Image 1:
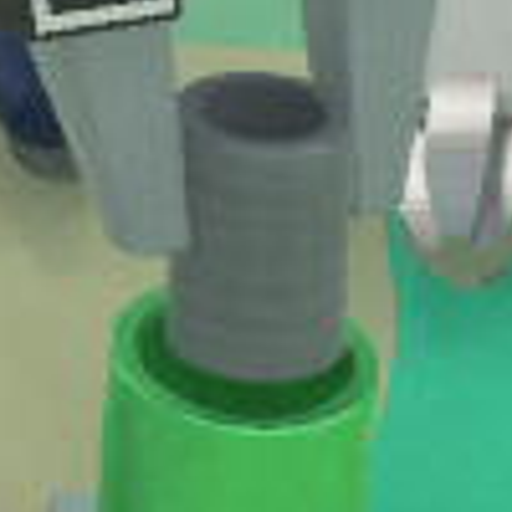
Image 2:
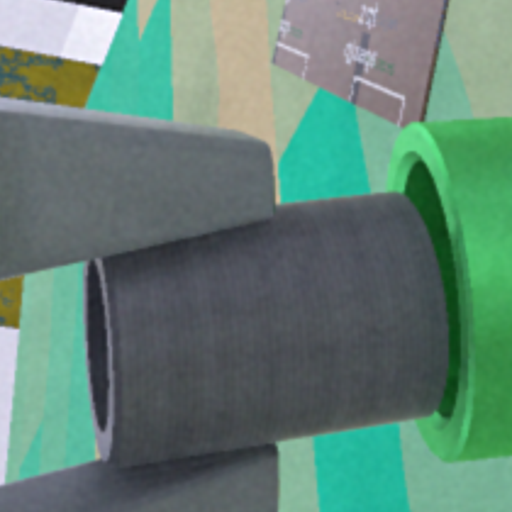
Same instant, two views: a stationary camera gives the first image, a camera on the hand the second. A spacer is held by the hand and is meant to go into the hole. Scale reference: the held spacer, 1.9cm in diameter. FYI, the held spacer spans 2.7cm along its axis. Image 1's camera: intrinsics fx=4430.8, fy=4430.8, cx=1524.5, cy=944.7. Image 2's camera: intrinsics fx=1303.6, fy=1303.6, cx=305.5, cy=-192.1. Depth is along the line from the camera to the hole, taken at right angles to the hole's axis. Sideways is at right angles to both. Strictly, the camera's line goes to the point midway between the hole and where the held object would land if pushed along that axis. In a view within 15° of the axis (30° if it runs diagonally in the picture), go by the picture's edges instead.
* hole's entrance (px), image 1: (245, 351)
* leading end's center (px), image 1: (255, 337)
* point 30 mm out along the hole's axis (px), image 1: (270, 119)
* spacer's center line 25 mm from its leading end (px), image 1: (262, 131)
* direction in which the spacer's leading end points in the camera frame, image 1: [-0.19, 0.79, 0.58]
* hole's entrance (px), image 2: (421, 286)
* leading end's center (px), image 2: (406, 301)
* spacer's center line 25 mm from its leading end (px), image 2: (126, 339)
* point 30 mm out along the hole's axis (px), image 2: (80, 314)
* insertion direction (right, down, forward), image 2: [0.98, -0.01, 0.18]
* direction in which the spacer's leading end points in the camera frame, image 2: [0.96, -0.01, 0.29]
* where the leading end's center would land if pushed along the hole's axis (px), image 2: (422, 300)
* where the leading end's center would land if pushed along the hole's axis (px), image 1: (254, 348)
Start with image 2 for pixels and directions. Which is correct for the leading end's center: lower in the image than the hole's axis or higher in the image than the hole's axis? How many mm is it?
lower, 1.2 mm
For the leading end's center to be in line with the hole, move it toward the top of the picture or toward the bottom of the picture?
up
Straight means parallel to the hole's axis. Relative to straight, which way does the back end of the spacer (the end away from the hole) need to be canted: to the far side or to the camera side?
Far side
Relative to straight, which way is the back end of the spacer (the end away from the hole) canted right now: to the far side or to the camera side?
Camera side
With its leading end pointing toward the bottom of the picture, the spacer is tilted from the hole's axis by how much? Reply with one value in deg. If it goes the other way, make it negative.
-2
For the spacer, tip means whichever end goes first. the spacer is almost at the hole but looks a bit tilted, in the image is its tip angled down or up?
its tip is angled up.
